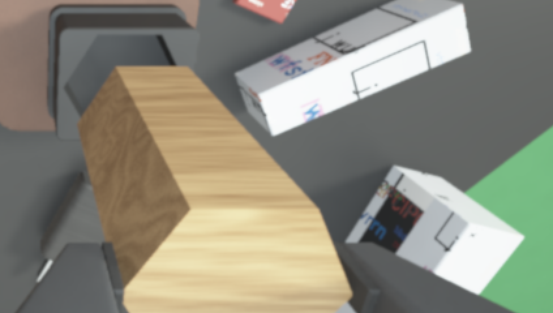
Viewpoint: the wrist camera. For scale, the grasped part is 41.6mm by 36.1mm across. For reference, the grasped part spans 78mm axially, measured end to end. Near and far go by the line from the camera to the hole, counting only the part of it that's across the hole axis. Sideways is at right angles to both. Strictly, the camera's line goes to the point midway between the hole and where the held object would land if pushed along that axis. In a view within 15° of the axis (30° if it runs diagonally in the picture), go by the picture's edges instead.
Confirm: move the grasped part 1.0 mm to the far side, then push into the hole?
Yes. It's already straight, so go ahead.
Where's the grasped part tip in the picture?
(145, 123)
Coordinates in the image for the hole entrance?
(125, 87)
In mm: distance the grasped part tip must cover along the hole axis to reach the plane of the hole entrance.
35.7 mm
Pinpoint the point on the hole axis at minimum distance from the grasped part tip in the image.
(145, 127)
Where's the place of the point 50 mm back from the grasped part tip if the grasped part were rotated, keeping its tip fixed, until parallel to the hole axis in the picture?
(191, 212)
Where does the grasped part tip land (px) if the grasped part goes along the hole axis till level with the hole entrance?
(125, 84)
